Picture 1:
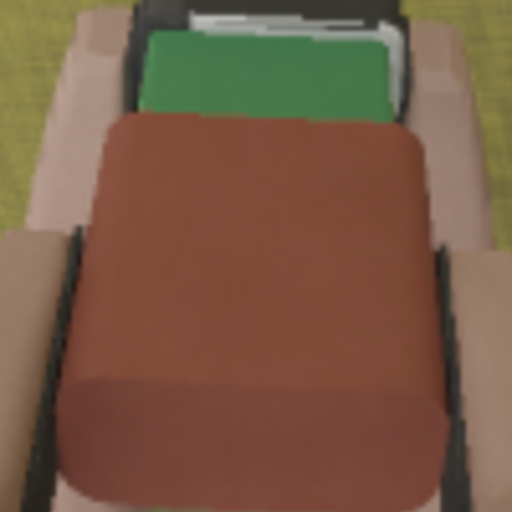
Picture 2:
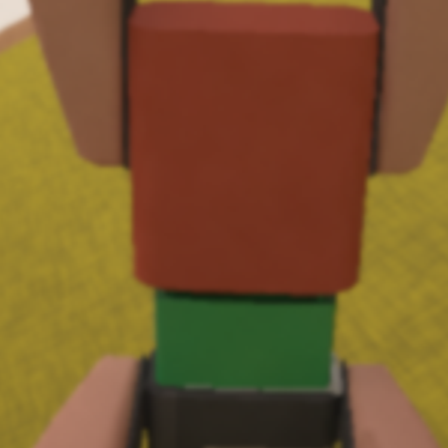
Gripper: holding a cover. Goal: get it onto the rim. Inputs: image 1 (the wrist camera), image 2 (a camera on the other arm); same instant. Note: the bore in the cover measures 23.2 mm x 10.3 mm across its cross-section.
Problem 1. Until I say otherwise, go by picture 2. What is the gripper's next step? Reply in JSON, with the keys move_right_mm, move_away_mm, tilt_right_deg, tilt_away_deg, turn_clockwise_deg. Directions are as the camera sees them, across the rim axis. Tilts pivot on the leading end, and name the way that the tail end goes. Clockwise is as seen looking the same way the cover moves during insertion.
{"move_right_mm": 0.0, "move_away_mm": 0.0, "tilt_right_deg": 0, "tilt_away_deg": 0, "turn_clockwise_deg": 0}
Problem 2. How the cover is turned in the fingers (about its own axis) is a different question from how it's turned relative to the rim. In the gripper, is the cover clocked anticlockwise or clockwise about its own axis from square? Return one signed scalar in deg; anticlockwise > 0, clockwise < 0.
0.0
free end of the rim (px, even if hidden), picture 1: (264, 158)
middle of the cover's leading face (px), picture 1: (263, 179)
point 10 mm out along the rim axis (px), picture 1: (260, 235)
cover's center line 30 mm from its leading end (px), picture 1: (250, 447)
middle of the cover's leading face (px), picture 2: (246, 264)
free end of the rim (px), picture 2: (245, 284)
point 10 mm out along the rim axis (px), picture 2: (248, 210)
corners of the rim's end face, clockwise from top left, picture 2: (159, 263), (333, 268), (338, 305), (152, 299)
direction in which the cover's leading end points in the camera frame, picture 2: [-0.03, 0.96, 0.26]
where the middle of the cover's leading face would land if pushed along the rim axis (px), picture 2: (245, 284)
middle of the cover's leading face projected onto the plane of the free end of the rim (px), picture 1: (264, 158)
